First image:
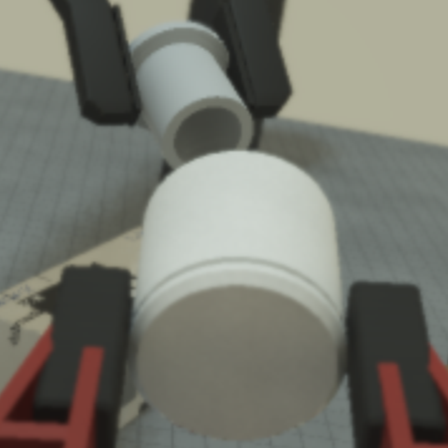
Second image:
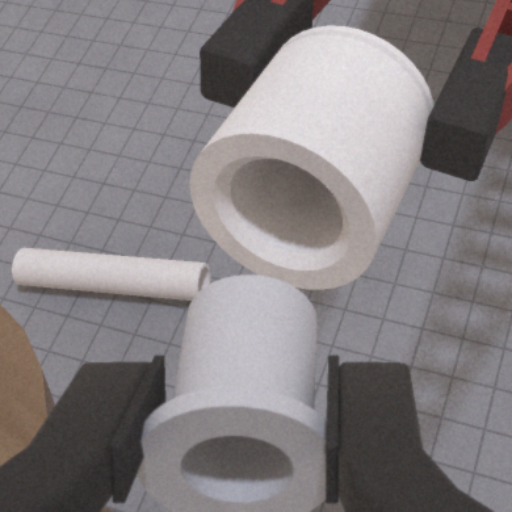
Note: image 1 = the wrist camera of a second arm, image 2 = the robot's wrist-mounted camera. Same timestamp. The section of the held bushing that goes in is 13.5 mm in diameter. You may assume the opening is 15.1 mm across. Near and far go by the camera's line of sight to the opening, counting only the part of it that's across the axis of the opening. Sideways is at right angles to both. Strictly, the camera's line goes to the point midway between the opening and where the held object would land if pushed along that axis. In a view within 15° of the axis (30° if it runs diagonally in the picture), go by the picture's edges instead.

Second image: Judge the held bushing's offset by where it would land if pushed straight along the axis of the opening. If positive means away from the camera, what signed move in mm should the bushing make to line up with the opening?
+5 mm
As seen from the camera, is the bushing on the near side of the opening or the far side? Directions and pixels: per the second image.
near
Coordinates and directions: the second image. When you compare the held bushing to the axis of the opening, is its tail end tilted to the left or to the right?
Right
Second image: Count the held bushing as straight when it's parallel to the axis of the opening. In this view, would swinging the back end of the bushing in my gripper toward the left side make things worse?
No
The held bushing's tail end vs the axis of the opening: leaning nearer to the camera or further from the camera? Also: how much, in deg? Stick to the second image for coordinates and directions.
Nearer, 10°
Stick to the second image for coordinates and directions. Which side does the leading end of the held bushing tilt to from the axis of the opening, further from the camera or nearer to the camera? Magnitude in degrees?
Further, 10°
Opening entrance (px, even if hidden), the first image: (238, 233)
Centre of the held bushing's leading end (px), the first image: (208, 137)
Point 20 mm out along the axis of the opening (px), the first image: (239, 153)
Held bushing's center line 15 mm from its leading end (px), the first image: (176, 82)
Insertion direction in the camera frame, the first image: [-0.02, 0.50, -0.86]
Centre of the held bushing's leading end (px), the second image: (252, 320)
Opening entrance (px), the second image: (280, 215)
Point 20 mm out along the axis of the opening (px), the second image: (205, 337)
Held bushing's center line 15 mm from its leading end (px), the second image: (239, 445)
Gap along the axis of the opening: 18 mm
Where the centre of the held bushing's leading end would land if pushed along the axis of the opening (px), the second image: (317, 207)
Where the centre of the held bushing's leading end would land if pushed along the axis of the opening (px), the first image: (204, 209)
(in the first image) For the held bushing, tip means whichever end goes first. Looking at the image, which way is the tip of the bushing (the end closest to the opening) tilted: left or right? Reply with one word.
right
